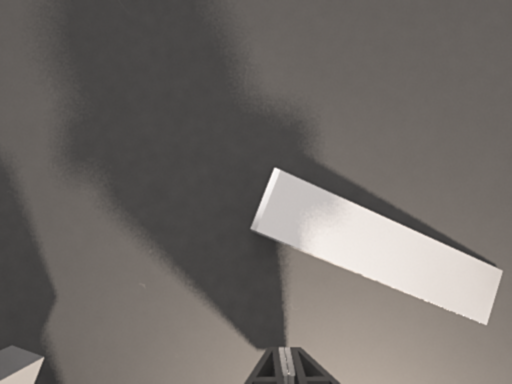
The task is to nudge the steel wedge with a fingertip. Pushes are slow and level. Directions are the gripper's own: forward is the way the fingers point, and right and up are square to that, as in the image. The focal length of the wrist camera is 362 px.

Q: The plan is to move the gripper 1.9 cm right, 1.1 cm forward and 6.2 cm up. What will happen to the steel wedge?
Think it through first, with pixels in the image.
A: The push goes from (284, 368) to (331, 193).
In the image, it goes mostly up.
The center of mass is at (349, 238).
The push's line passes left of the center of mass.
Pushing up, left of the center of mass, turns it clockwise.
Answer: It slides, and turns clockwise by about 30° (seen from above).

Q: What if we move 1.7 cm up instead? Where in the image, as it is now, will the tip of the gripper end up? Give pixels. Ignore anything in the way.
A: (284, 323)

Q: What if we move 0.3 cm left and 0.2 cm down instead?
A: (276, 375)
